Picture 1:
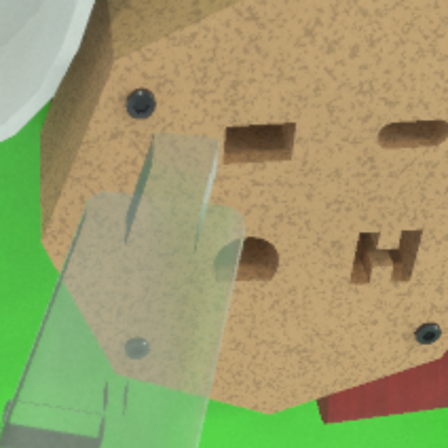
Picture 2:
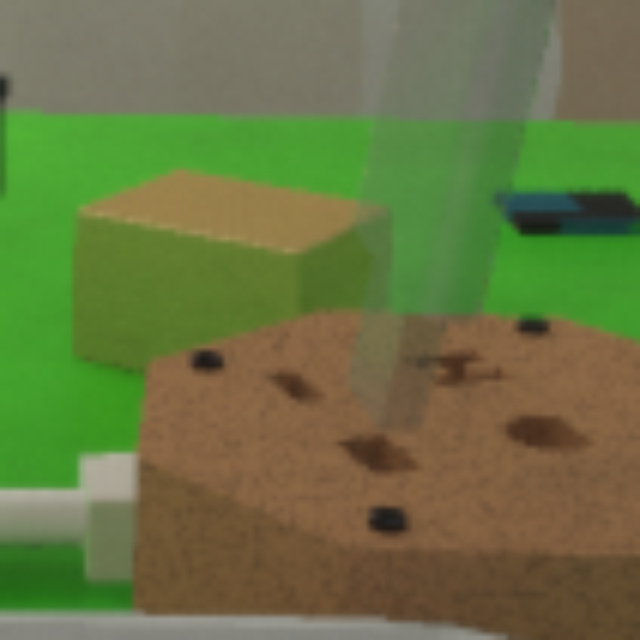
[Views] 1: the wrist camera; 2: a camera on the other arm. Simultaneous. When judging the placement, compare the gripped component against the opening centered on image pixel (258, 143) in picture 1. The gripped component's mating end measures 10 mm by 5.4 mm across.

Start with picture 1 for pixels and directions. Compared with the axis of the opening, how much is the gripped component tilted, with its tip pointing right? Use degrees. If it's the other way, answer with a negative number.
15
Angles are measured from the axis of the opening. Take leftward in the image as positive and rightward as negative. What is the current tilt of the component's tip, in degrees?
-15°
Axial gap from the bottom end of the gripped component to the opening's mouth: 11.6 mm
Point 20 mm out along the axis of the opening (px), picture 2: (384, 297)
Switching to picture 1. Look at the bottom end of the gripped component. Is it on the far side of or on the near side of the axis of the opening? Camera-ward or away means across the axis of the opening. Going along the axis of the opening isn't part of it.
Near side
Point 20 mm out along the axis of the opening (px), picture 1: (278, 211)
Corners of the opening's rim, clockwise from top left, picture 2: (335, 441), (384, 435), (425, 468), (374, 475)
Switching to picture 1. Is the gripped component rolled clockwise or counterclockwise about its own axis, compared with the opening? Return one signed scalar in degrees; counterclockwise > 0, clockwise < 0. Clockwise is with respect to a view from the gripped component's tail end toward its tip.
-2
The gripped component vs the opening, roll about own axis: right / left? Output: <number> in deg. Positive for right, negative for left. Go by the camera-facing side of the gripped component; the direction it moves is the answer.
2
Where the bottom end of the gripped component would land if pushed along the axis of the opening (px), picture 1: (178, 112)
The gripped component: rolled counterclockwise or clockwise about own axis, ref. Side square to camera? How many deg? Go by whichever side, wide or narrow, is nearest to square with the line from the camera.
11° counterclockwise
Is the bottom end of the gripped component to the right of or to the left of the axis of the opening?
Left
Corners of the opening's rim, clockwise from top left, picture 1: (225, 126), (296, 122), (291, 160), (222, 164)
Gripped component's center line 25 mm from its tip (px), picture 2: (425, 218)
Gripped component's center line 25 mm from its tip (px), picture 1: (155, 250)
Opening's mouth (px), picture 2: (379, 454)
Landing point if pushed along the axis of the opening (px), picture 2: (380, 502)
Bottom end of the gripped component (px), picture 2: (383, 406)
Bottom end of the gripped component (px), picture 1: (186, 149)
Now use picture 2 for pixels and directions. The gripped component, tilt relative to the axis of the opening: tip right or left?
Left
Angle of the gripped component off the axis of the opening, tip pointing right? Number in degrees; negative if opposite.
-9
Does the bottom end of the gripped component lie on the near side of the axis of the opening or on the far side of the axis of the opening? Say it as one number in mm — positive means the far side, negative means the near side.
-14.9
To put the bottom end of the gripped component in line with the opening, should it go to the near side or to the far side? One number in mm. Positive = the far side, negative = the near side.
14.9
